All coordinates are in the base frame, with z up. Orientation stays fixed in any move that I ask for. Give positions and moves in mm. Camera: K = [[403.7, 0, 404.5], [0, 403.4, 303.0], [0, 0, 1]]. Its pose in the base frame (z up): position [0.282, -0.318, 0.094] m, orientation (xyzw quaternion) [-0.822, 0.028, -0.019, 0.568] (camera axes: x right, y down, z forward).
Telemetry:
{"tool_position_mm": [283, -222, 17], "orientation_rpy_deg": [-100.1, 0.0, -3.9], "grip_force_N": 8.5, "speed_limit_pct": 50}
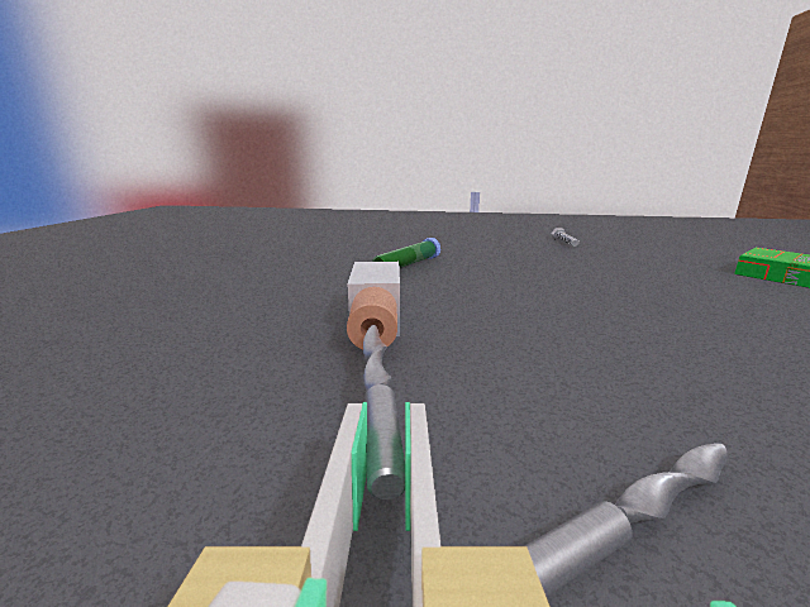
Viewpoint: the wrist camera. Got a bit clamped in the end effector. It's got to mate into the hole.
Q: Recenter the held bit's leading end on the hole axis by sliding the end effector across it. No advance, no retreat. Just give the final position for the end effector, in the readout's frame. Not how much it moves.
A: [282, -222, 17]
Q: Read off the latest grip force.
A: 8.5 N
